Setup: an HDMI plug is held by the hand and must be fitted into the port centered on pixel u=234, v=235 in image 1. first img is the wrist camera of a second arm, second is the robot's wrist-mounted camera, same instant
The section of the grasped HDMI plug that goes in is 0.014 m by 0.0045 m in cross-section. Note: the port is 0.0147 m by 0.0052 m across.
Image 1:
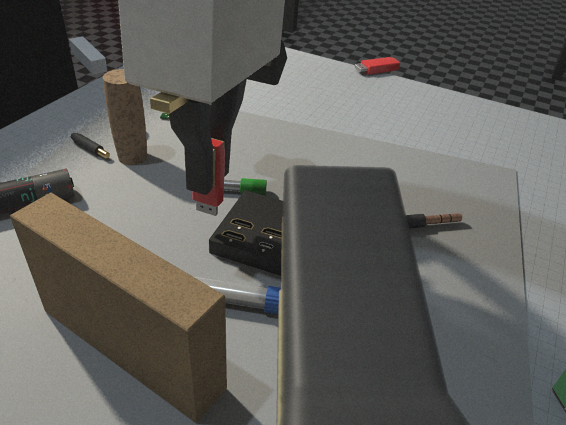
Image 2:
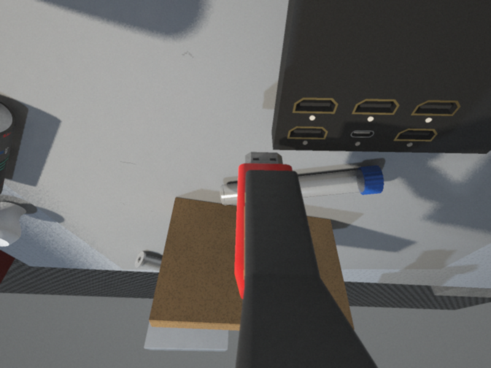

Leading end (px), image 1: (207, 211)
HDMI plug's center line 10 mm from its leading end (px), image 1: (207, 198)
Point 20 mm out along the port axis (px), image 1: (234, 212)
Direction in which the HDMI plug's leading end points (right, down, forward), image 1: [-0.10, 0.82, 0.56]
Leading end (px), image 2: (263, 156)
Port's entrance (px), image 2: (307, 132)
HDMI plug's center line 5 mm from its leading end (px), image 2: (264, 165)
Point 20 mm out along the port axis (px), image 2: (315, 169)
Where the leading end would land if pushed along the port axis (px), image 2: (262, 131)
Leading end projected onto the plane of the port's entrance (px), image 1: (208, 227)
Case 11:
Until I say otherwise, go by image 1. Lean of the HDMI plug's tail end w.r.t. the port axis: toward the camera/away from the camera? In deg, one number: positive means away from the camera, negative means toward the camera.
5
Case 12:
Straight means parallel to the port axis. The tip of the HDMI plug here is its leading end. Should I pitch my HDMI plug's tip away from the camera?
Yes.
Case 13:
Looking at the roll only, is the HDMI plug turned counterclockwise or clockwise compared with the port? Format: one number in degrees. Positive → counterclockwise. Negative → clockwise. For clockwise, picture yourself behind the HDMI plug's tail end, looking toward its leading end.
-1
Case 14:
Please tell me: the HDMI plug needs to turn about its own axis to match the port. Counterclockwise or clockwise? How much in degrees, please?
Counterclockwise, 1 degree
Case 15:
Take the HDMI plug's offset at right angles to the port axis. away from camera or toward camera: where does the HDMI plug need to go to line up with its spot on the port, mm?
toward camera, 8.6 mm
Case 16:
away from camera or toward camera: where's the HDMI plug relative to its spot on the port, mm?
away from camera, 8.6 mm
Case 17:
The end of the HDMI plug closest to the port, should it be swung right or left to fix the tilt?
It should be swung right.
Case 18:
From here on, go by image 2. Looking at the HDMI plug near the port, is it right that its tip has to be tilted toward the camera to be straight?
Yes
